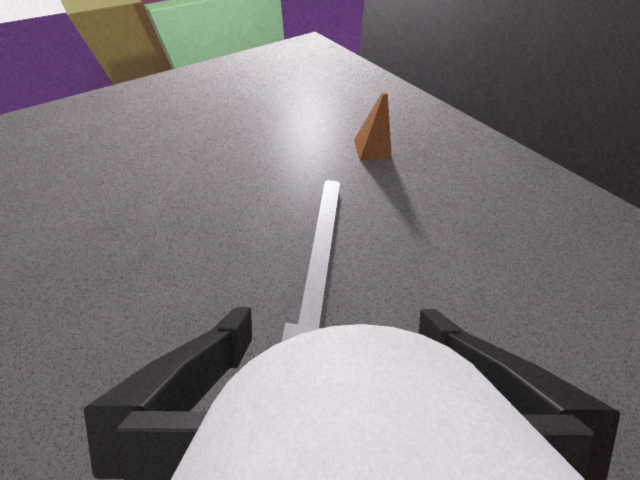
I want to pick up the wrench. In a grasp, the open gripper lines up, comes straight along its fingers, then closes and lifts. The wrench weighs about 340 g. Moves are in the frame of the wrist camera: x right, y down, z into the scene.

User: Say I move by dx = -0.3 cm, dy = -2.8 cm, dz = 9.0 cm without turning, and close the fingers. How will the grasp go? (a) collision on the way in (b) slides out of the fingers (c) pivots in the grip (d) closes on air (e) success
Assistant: e

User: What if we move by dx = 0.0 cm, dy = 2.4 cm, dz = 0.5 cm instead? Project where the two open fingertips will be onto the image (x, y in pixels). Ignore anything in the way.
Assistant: (254, 362) and (415, 363)

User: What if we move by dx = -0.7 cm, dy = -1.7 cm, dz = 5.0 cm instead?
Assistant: (261, 279) and (382, 280)

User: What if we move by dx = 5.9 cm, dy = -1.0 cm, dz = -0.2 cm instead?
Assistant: (355, 307) and (525, 308)

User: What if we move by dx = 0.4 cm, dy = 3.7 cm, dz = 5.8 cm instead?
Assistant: (277, 344) and (394, 345)

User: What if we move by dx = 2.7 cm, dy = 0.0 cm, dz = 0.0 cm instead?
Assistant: (299, 323) and (466, 325)

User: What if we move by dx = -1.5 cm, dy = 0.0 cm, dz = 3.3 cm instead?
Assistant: (244, 307) and (378, 308)

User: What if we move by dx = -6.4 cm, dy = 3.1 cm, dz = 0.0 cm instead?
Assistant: (140, 377) and (307, 379)

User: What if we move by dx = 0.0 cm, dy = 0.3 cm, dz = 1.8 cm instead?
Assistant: (259, 318) and (407, 320)
